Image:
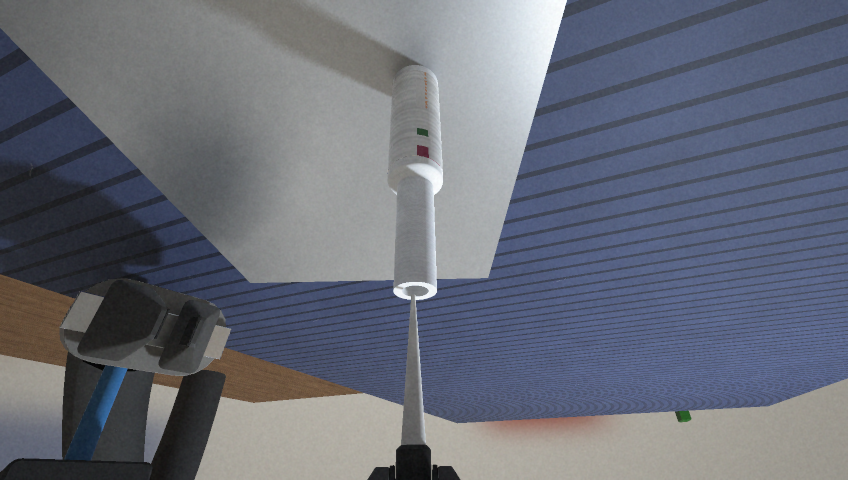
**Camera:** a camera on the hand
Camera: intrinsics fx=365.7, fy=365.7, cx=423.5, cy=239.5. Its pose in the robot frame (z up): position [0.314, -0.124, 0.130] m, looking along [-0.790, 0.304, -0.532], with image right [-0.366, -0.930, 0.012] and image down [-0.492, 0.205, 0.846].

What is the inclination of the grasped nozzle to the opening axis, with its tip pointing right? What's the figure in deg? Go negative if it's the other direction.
0

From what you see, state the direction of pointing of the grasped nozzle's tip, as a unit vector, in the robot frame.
[0.00, 0.00, -1.00]

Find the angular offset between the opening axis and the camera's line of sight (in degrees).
66

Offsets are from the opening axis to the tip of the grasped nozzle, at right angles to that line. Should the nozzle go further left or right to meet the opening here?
right

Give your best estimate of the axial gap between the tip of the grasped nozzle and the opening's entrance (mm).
1

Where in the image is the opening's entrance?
(415, 291)

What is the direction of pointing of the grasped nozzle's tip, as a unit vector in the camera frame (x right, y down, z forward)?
[-0.02, -0.85, 0.53]

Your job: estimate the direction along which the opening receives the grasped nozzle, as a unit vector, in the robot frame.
[0.00, 0.00, -1.00]

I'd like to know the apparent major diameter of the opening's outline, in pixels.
27

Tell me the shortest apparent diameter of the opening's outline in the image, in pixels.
11

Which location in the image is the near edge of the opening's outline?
(415, 285)

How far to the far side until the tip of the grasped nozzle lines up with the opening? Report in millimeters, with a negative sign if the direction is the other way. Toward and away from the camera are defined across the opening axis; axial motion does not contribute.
0

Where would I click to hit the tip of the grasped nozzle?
(413, 295)

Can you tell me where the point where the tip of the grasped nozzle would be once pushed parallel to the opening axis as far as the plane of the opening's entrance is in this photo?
(413, 290)

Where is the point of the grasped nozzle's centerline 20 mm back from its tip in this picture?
(413, 359)
